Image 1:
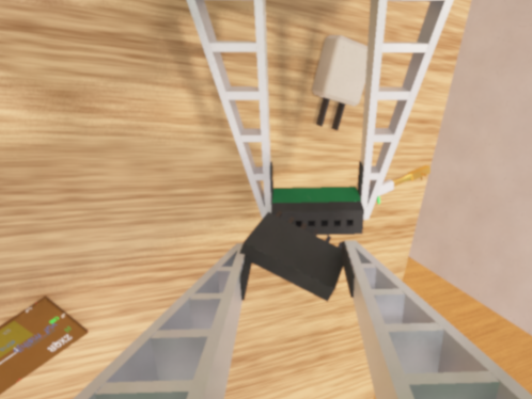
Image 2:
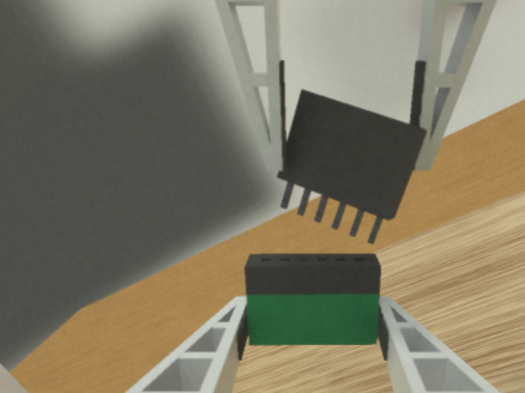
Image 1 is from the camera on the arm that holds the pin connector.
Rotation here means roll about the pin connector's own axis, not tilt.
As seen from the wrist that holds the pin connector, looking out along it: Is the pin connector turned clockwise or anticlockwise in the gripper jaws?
Clockwise
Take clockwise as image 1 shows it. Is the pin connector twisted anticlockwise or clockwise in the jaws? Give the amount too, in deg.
23° clockwise
